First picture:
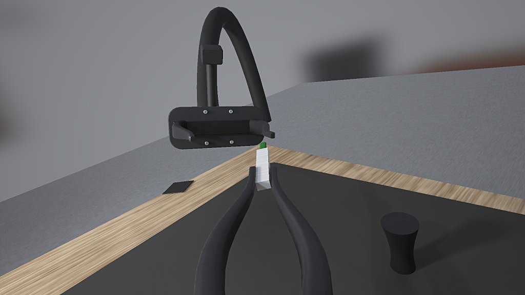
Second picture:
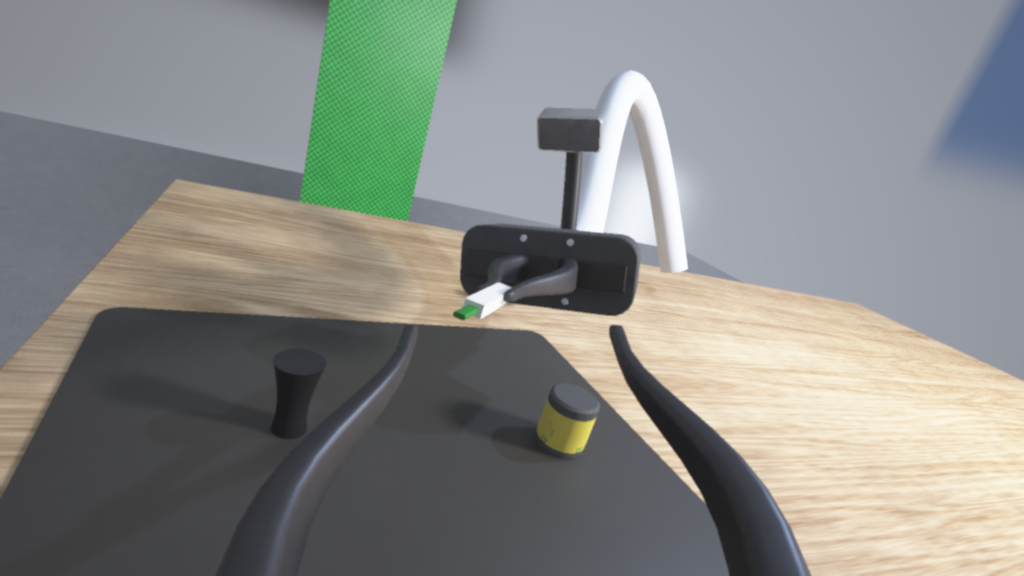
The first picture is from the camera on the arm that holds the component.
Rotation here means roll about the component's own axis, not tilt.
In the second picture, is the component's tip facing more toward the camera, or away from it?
toward
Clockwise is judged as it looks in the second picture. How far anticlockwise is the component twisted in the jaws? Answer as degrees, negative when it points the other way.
-14
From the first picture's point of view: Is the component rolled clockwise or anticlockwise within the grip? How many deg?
14° anticlockwise
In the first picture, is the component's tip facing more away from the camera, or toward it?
away
